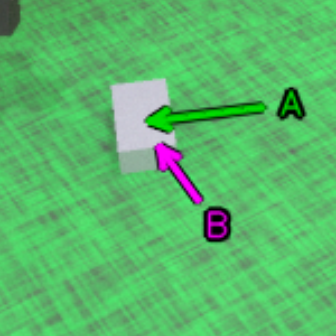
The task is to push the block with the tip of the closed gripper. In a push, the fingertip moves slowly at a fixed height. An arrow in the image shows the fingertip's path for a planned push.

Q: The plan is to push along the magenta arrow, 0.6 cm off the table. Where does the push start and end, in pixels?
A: From (198, 200) to (160, 147)

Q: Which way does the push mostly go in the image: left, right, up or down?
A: up

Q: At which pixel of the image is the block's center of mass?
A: (143, 124)

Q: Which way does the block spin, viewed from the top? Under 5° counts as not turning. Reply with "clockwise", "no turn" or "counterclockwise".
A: no turn
